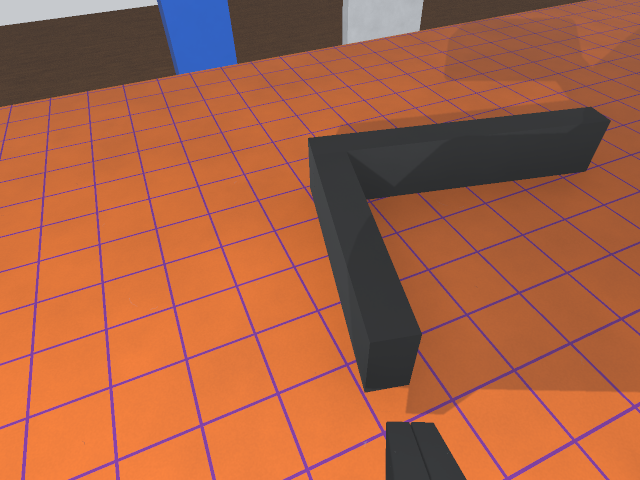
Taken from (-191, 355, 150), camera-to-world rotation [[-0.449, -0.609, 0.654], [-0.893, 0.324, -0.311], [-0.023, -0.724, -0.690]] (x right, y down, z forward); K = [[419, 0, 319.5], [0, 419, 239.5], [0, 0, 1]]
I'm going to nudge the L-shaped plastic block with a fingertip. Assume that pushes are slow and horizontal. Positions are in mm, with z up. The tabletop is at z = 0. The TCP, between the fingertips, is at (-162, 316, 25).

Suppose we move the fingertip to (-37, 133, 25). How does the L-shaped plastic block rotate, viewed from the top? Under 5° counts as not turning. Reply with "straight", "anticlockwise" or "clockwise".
anticlockwise

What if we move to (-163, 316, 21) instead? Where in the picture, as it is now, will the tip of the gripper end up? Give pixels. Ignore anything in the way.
(410, 464)

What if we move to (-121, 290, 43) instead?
(407, 281)
